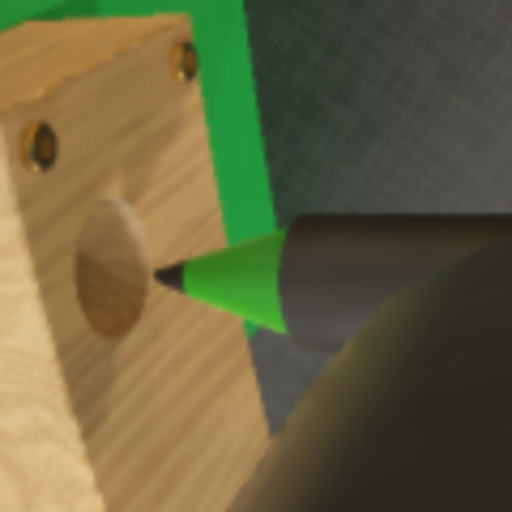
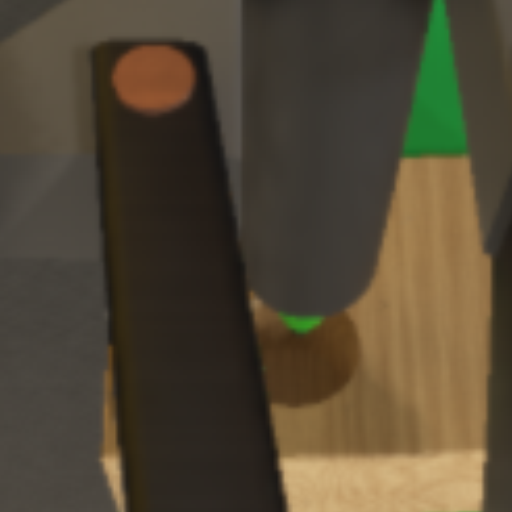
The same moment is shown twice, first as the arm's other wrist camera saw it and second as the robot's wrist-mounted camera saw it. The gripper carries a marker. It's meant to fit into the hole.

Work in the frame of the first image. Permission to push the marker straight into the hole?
Yes. It's lined up and straight, so slide it straight in.
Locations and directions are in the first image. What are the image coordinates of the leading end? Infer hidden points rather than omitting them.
(157, 275)
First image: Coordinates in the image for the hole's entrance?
(113, 268)
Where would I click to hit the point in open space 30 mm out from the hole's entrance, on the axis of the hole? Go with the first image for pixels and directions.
(325, 277)
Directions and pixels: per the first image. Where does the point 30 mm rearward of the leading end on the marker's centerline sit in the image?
(378, 283)
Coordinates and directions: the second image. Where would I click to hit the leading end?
(299, 330)
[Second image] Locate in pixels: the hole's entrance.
(294, 346)
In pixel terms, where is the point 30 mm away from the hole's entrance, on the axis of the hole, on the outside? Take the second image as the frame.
(306, 240)
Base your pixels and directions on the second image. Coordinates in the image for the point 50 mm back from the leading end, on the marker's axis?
(324, 107)
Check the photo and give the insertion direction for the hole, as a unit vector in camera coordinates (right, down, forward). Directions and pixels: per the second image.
[0.00, 0.68, 0.73]
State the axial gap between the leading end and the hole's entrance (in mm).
7.0 mm
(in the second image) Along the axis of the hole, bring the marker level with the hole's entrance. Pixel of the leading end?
(296, 351)
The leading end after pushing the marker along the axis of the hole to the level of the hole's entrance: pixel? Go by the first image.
(111, 273)
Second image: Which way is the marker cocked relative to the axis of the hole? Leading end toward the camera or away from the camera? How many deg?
0.0°
